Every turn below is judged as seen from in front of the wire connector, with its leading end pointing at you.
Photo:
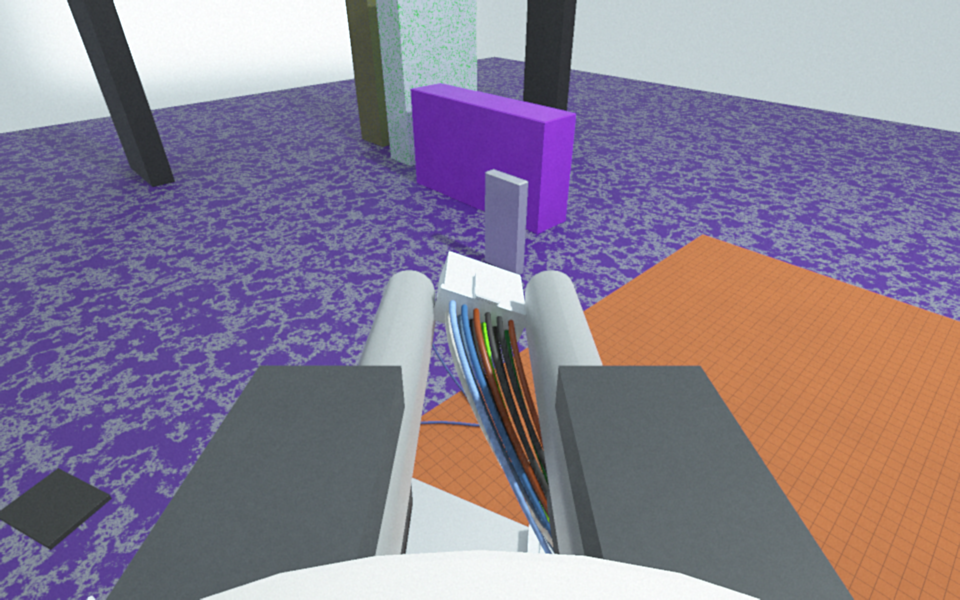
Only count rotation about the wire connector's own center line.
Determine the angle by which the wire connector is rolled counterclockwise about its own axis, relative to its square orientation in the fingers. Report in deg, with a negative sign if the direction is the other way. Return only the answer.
+20
